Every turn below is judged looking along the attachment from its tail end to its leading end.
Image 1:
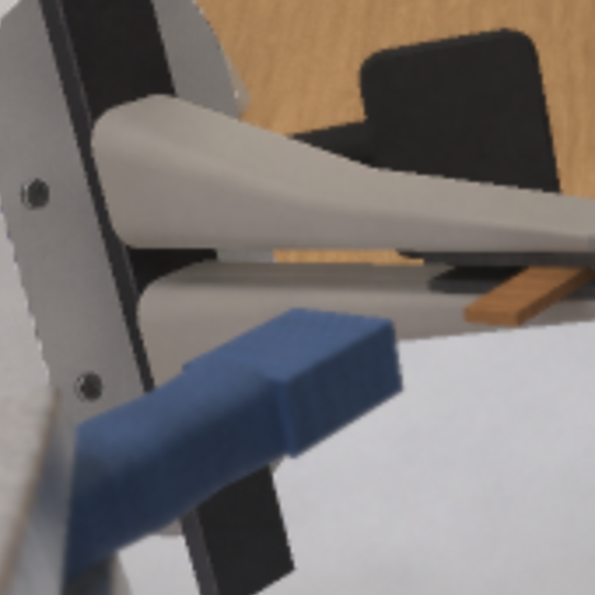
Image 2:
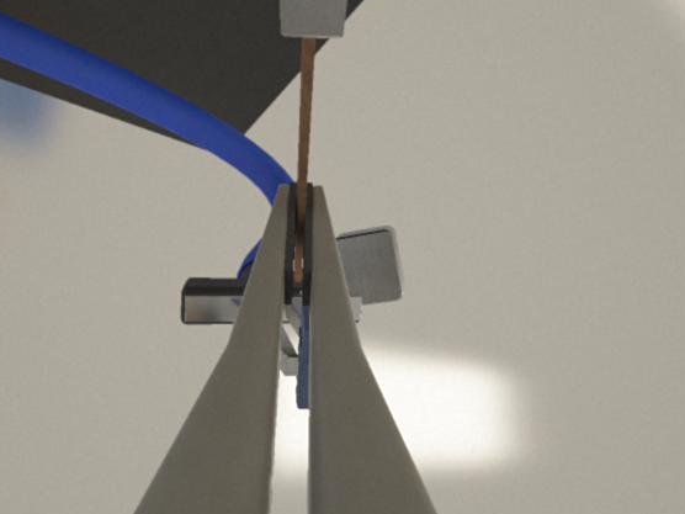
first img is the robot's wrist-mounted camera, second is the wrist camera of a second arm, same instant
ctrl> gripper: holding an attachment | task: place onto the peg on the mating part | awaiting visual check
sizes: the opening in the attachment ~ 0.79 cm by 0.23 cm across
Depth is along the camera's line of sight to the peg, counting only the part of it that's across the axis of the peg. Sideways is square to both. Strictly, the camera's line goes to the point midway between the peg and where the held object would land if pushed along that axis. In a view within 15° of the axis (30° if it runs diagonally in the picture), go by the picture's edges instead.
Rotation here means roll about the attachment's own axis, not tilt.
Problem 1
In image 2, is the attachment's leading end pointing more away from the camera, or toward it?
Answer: toward
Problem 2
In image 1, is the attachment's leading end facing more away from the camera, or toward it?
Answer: away
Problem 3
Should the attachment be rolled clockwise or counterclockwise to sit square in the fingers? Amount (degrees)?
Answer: clockwise, 2°
